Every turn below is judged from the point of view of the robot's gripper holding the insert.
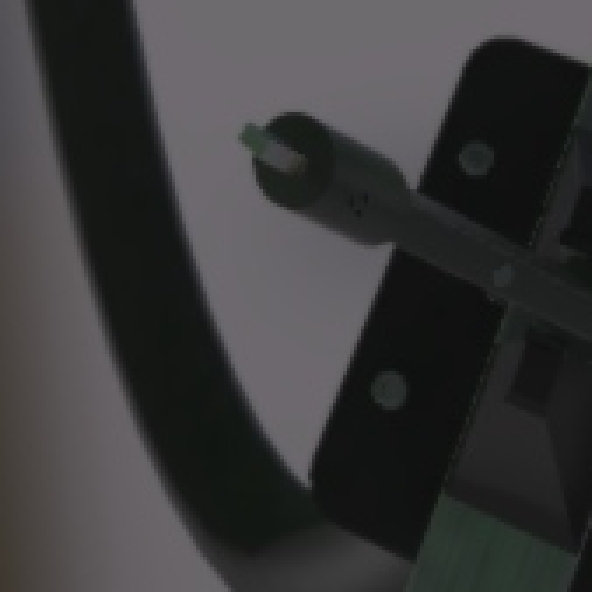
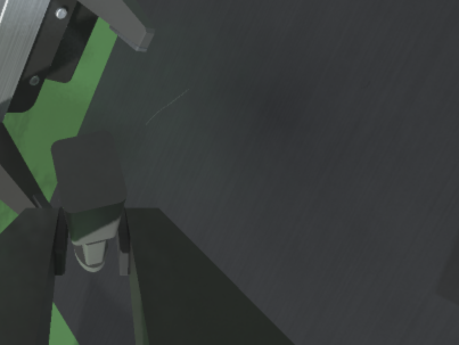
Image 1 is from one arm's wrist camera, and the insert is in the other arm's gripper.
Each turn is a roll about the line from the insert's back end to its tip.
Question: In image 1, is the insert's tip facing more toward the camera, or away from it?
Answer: Toward
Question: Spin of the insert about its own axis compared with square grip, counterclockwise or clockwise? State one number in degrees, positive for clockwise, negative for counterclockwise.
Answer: -12.8
